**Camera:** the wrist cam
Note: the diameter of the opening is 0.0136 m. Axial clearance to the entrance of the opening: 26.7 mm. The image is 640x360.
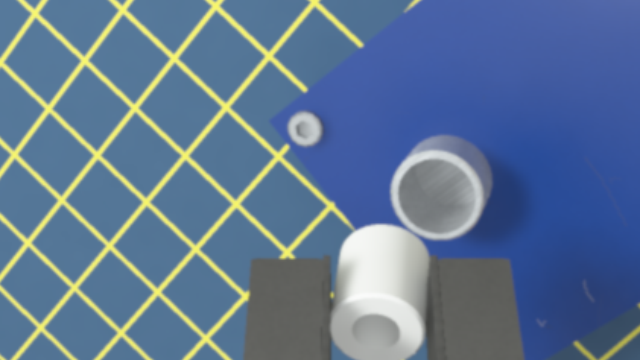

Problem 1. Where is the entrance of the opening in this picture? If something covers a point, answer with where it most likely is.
(436, 196)
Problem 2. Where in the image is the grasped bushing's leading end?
(384, 260)
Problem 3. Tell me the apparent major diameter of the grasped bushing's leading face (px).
89 px
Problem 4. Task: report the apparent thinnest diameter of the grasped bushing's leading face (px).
68 px
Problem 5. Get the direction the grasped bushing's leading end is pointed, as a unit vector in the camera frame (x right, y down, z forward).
[0.11, -0.53, 0.84]
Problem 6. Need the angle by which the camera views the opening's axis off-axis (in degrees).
22 degrees
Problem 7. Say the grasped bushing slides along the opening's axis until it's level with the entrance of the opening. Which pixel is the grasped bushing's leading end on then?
(421, 202)
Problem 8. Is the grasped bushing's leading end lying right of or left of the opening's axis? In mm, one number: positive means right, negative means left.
-3
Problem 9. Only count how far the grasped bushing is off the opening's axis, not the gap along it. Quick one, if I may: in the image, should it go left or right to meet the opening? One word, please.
right
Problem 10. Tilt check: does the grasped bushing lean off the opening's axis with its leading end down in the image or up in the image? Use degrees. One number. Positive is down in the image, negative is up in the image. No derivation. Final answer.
-18
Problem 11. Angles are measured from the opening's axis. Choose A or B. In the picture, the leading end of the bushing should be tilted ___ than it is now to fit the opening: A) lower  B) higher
A
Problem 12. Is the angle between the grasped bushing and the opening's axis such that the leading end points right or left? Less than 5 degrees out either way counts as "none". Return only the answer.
Left
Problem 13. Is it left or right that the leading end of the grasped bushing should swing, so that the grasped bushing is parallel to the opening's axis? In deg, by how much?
Right, 9 degrees
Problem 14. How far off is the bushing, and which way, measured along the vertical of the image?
1 mm toward the bottom
